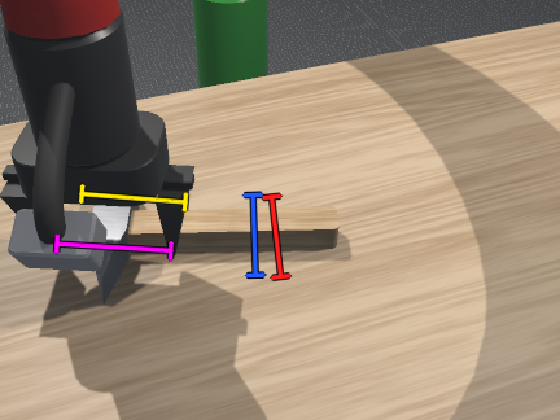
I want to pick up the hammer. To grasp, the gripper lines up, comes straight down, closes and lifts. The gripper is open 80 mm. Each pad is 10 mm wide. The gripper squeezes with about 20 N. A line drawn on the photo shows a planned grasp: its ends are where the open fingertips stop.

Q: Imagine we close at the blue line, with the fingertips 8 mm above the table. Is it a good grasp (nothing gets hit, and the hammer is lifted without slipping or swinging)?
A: No
